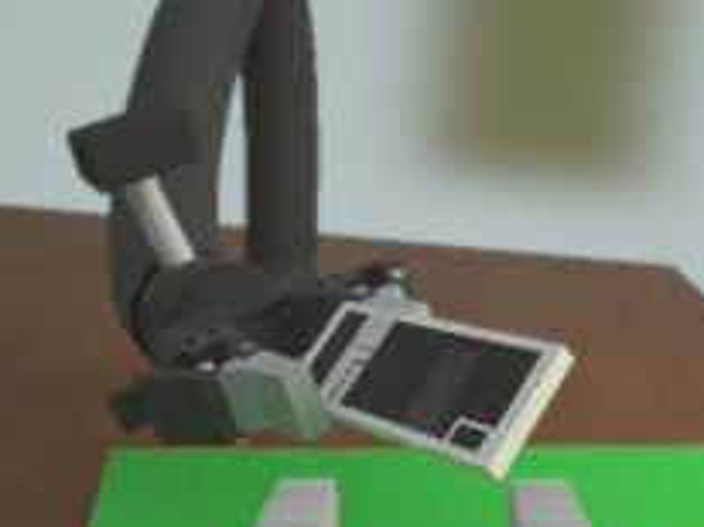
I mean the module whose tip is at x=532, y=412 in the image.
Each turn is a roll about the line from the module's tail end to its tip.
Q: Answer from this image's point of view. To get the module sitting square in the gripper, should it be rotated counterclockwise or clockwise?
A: Clockwise
